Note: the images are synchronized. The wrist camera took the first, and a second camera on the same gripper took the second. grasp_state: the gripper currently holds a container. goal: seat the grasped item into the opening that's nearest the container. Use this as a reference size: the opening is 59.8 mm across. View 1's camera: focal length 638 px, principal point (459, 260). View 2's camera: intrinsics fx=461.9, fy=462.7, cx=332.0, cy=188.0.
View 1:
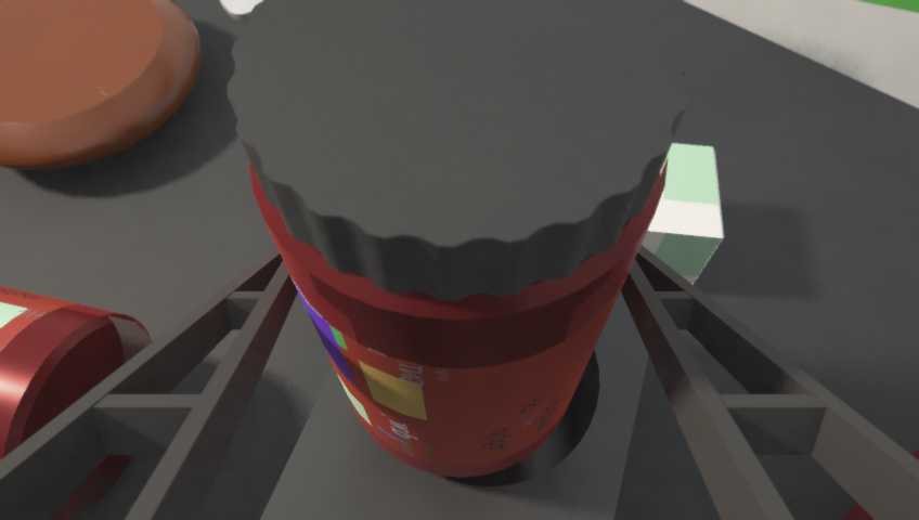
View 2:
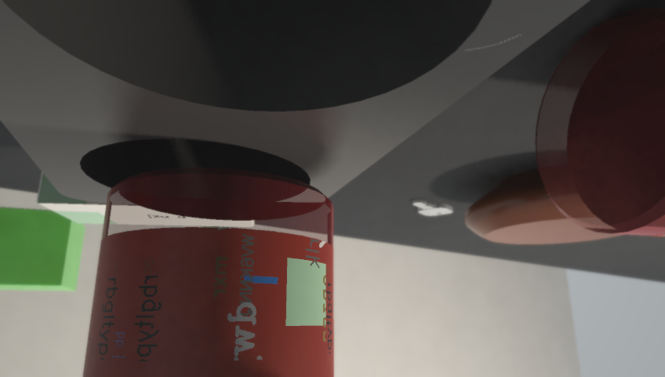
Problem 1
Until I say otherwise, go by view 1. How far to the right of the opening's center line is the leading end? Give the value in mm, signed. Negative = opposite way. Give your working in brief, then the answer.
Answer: Leading end at (460, 363), opening at (486, 370)
Gap along the axis ≈ 5.7 mm
Pushed straight in, it lands at (460, 370)
Its miss has a component of 26.4 px to the left
Scale that way ≈ 3.75 px/mm
Offset = 26.4 / 3.75 = 7.0 mm
So: -7.0
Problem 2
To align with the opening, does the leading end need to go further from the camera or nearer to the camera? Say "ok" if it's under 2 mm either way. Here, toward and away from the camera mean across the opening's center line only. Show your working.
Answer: View 1: leading end at (460, 363), opening at (486, 370)
View 2: leading end at (226, 199), opening at (202, 179)
Let g be the gap along the axis, d the offset away from view 1's camera, and s the offset to the right in view 1
s ≈ -7.0 mm
In view 1 it looks 1.1 mm out along the axis: 0.36 g + 0.93 d + 0.05 s = 1.1
In view 2 it looks 4.8 mm out along the axis: 0.96 g + 0.28 d + 0.06 s = 4.8
Solving: g = 5.6 mm, d = -0.6 mm
So: ok
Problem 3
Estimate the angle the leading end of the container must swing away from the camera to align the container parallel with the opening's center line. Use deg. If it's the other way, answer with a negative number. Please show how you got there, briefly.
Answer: Leading end at (460, 363)
50 mm back along its center line: (459, 266)
If it were straight, that would be at (460, 265)
The difference has a component of 0.6 px nearer to the camera
At about 4.52 px/mm, that's 0.6 / 4.52 = 0.1 mm
Its rear end leans asin(0.1 / 50) = 0° that way
So: 0
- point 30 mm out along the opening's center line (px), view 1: (491, 321)
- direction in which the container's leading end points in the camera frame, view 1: [0.00, 0.51, 0.86]
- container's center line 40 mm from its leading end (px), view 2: (216, 355)
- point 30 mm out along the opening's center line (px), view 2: (193, 291)
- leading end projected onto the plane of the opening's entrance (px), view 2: (227, 179)
